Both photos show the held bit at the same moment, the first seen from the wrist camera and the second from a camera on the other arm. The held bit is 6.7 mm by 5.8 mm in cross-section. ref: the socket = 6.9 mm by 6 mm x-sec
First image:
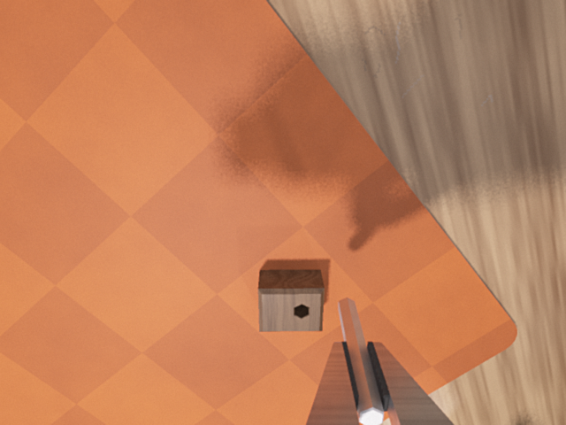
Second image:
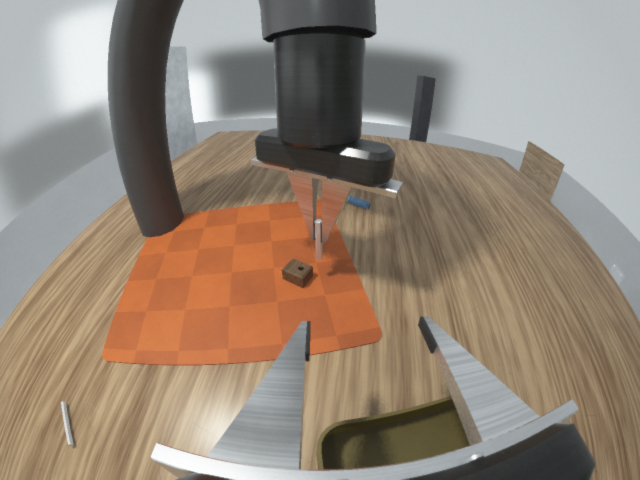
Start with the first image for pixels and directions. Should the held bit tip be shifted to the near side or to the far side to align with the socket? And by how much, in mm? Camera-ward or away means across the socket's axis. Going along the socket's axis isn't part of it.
8 mm to the far side

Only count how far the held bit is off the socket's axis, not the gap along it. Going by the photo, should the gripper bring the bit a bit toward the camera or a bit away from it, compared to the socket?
A bit away from the camera, 8 mm.

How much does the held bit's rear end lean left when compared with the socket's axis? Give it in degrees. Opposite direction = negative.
2

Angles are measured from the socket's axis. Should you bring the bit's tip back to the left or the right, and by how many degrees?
The left, 2°
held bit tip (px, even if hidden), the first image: [346, 304]
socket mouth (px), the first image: [301, 311]
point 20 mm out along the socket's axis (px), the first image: [305, 346]
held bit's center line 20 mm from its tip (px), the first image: [354, 342]
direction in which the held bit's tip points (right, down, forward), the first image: [0.02, -0.37, 0.93]
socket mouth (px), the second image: [301, 268]
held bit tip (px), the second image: [319, 258]
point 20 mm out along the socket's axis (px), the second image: [300, 253]
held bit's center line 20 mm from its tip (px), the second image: [318, 243]
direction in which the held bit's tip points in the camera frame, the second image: [0.02, 0.81, 0.59]
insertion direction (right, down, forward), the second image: [-0.01, 0.80, 0.61]
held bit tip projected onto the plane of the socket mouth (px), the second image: [319, 266]
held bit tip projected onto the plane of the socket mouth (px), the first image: [341, 286]
